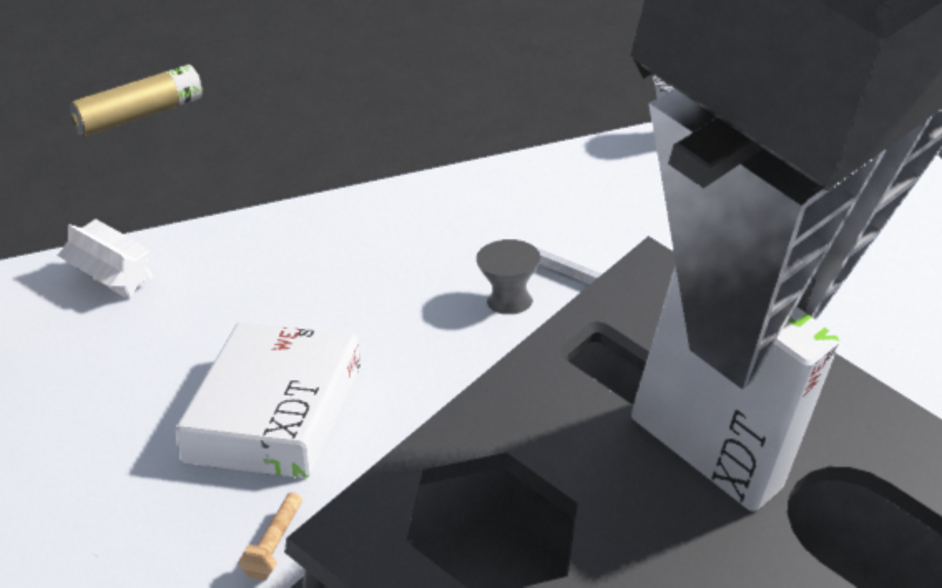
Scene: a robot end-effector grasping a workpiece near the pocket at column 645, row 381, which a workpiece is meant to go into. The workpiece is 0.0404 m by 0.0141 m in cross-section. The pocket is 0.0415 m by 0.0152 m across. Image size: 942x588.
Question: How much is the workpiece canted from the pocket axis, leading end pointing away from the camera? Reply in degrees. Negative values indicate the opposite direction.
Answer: 0
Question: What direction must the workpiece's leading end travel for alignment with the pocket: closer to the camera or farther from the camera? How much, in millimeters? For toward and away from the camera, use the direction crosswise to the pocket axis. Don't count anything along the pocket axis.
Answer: farther, 17 mm
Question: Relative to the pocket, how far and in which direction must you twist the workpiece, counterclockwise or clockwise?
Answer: Twist it 5° counterclockwise.
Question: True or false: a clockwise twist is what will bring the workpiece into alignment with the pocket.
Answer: False
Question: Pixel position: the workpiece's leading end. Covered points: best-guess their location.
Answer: (705, 451)
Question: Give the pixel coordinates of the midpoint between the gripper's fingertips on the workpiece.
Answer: (744, 347)
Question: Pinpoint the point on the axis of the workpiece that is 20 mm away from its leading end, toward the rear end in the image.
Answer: (724, 397)
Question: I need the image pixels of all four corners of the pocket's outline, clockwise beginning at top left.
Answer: (564, 353), (598, 324), (727, 409), (695, 441)
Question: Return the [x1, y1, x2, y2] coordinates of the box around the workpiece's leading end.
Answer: [632, 394, 781, 511]
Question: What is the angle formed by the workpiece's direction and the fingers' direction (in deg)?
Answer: 0°
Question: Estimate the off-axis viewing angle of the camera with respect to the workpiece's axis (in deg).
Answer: 44°
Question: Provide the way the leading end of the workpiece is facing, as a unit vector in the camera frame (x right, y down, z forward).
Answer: [-0.16, 0.78, 0.61]
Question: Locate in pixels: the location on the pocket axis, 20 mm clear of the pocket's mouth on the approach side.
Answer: (661, 326)
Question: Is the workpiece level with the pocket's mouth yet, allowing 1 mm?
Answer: yes
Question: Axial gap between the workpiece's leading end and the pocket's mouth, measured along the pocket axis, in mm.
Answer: 0 mm
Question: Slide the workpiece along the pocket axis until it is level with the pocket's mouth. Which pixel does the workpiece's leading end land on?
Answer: (705, 452)
